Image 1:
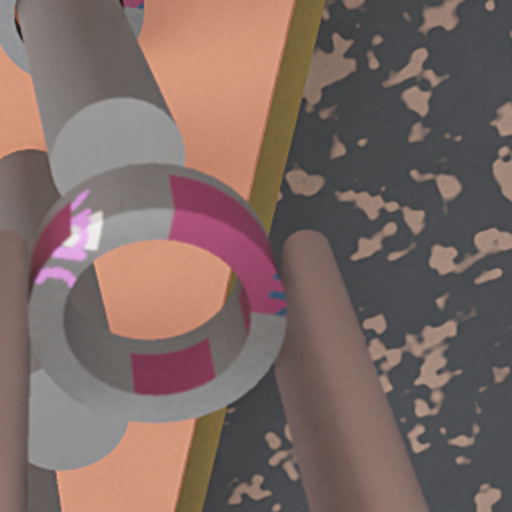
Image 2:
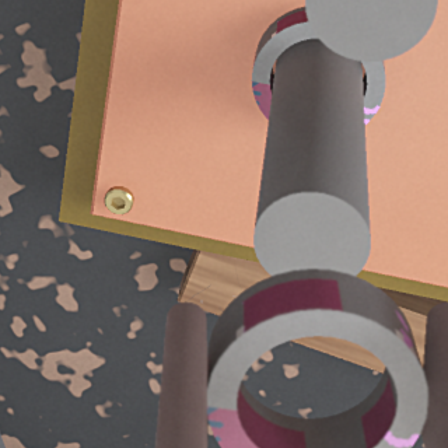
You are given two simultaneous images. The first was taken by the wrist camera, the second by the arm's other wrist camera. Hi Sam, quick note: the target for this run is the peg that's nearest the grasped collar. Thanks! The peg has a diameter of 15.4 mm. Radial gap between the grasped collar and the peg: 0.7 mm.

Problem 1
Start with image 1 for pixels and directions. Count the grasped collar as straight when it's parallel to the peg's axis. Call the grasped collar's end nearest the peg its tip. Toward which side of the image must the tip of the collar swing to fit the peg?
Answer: Left

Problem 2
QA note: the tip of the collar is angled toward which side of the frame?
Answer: Right
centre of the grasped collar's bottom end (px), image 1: (149, 267)
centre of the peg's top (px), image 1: (118, 160)
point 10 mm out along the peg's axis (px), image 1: (133, 204)
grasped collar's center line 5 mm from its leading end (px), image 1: (154, 300)
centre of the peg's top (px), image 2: (311, 242)
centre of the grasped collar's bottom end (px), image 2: (311, 357)
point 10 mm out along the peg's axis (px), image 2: (309, 289)
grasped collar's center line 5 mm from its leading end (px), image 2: (314, 386)
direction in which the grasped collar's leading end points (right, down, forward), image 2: [0.03, -0.34, 0.94]
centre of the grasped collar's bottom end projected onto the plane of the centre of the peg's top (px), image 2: (315, 243)
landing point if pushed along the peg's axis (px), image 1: (114, 160)
